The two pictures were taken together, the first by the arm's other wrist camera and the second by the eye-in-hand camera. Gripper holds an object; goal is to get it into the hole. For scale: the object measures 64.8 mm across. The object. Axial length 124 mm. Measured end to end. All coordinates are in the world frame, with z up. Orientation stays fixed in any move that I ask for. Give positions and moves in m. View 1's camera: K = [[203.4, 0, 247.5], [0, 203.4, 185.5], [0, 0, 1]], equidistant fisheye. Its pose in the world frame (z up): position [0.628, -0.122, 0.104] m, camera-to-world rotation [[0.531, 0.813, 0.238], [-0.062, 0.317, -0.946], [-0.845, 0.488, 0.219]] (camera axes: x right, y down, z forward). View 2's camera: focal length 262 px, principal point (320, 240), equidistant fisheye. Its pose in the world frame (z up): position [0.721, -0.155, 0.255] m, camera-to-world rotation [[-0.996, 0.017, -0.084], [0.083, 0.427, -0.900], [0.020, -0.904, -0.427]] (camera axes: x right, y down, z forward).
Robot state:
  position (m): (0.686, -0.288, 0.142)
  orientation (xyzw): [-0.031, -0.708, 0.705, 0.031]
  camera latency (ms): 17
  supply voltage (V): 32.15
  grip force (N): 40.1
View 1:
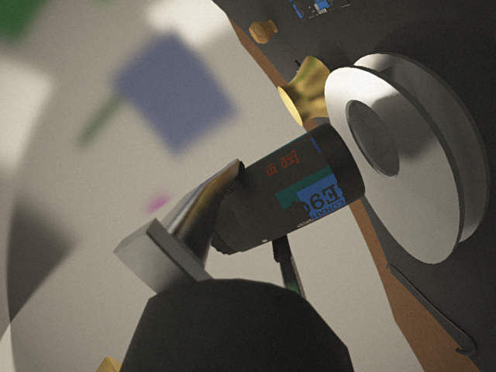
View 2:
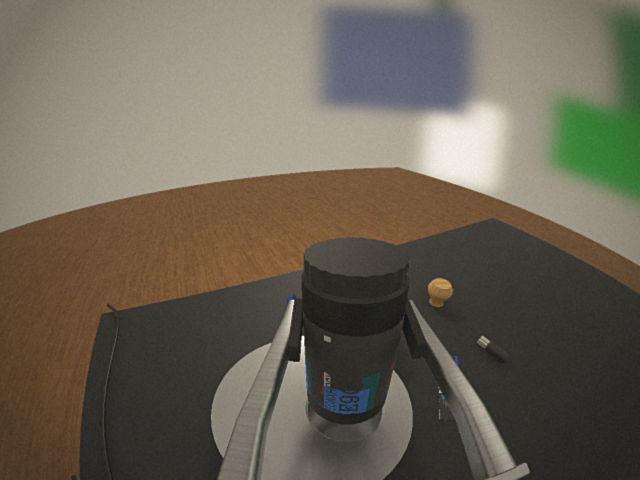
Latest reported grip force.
40.1 N
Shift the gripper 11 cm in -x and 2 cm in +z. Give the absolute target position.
(0.576, -0.288, 0.162)
